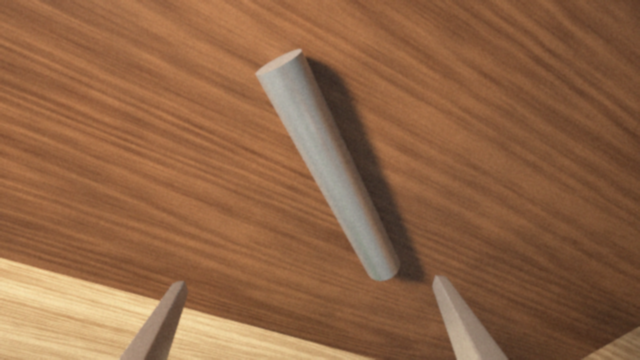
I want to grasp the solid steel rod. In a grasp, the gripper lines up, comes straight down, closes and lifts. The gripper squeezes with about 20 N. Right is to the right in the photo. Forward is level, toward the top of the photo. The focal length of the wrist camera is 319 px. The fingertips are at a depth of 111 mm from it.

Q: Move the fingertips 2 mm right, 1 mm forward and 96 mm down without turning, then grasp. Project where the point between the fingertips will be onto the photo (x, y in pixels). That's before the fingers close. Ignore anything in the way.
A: (312, 151)

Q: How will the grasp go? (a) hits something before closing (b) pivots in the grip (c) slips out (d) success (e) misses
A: b
